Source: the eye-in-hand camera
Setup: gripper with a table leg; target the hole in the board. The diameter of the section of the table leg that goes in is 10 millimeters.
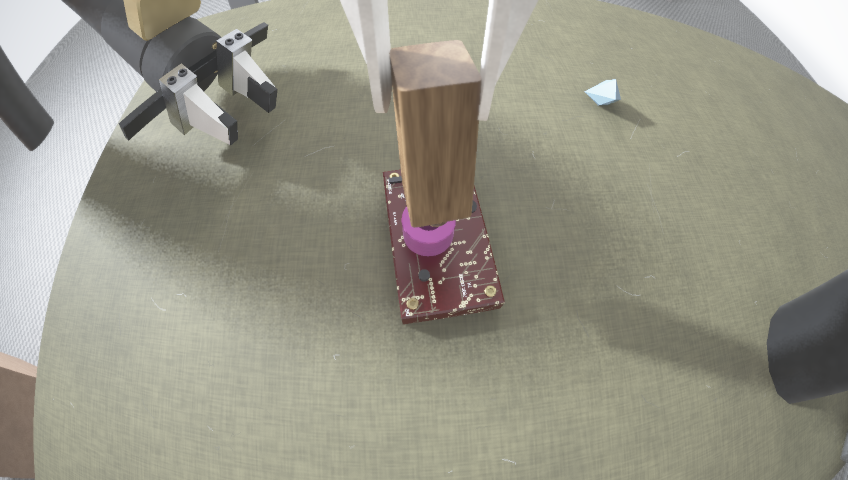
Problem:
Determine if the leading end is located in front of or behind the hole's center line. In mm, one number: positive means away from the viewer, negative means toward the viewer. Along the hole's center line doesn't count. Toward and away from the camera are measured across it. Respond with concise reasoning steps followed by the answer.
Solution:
Leading end at [436, 215], hole at [428, 218]
Gap along the axis ≈ 16.4 mm
Pushed straight in, it lands at [434, 236]
Its miss has a component of 17.0 px toward the viewer
Scale that way ≈ 2.15 px/mm
Offset = 17.0 / 2.15 = 7.9 mm
So: -7.9

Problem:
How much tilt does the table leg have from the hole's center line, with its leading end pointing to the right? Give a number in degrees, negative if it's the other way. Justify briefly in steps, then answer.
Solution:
Leading end at [436, 215]
50 mm back along its center line: [433, 112]
If it were straight, that would be at [442, 114]
The difference has a component of 8.7 px to the left
At about 4.04 px/mm, that's 8.7 / 4.04 = 2.2 mm
Its back end leans asin(2.2 / 50) = 3° that way, so its leading end points to the right
So: +3

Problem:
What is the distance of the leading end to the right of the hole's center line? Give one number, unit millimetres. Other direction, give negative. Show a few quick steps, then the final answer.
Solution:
Leading end at [436, 215], hole at [428, 218]
Gap along the axis ≈ 16.4 mm
Pushed straight in, it lands at [434, 236]
Its miss has a component of 6.9 px to the right
Scale that way ≈ 2.44 px/mm
Offset = 6.9 / 2.44 = 2.8 mm
So: +2.8
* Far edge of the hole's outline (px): [429, 207]
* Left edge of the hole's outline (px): [415, 218]
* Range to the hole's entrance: 14.6 cm
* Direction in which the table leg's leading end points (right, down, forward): [0.04, 0.48, 0.88]
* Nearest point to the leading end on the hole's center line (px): [429, 197]
